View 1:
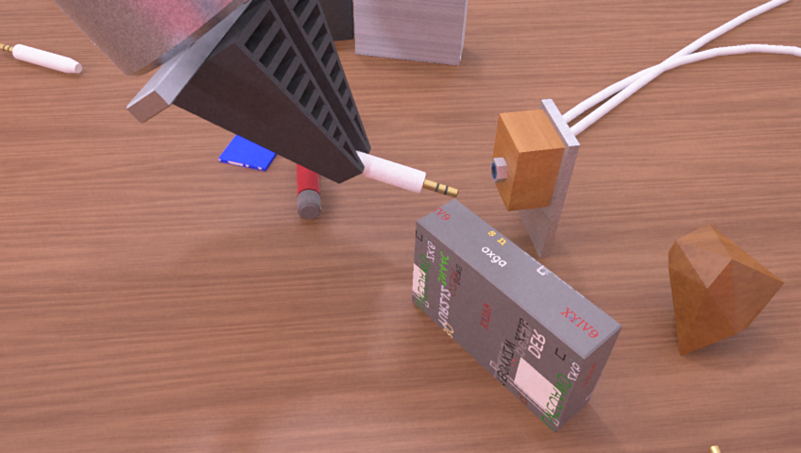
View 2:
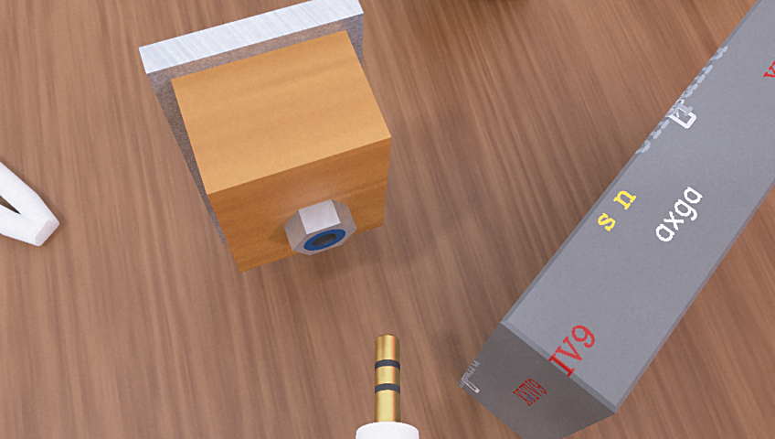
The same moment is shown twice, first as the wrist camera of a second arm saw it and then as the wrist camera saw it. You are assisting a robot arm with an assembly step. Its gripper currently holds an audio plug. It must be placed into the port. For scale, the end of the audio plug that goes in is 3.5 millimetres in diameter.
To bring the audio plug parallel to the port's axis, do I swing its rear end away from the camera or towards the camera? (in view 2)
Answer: Away
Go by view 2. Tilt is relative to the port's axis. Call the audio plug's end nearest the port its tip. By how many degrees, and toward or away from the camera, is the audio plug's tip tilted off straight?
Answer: 16.3 degrees, away from the camera.
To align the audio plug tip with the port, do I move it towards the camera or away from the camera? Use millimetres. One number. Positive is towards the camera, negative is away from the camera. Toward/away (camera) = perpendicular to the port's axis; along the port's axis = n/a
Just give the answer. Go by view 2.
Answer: 6.4
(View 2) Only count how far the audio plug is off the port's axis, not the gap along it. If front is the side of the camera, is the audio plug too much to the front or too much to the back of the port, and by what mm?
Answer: Too much to the back, 6.4 mm.
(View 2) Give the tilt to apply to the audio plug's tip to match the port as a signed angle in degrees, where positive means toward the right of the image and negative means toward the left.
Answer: -19.0°
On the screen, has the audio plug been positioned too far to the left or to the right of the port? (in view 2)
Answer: It has been positioned too far to the right.
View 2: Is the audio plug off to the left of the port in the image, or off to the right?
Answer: It's off to the right.
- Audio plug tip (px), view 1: (457, 194)
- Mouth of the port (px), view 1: (494, 170)
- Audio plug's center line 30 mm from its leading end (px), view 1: (381, 170)
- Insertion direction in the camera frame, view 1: [0.98, -0.12, 0.15]
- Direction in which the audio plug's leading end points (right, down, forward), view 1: [0.95, 0.30, 0.06]
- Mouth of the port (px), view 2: (324, 239)
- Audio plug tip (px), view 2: (387, 337)
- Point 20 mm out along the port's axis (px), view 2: (373, 372)
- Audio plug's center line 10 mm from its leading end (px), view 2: (387, 404)
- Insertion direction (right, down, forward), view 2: [-0.35, -0.87, 0.35]
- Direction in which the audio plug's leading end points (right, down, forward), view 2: [0.00, -0.81, 0.59]
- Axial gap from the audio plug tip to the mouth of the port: 15.0 mm
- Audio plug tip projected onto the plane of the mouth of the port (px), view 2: (352, 245)
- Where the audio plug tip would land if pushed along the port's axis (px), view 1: (495, 189)
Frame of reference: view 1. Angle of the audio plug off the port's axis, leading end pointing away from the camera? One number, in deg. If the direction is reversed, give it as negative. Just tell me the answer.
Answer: -6.5
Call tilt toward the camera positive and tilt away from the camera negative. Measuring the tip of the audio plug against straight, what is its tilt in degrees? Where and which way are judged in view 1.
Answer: +6.5°
